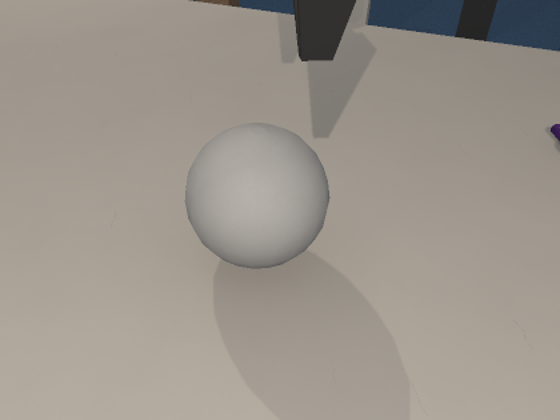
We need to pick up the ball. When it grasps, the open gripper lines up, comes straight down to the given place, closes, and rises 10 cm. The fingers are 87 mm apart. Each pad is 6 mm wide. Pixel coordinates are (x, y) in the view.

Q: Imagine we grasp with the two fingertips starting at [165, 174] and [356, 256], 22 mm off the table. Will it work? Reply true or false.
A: true
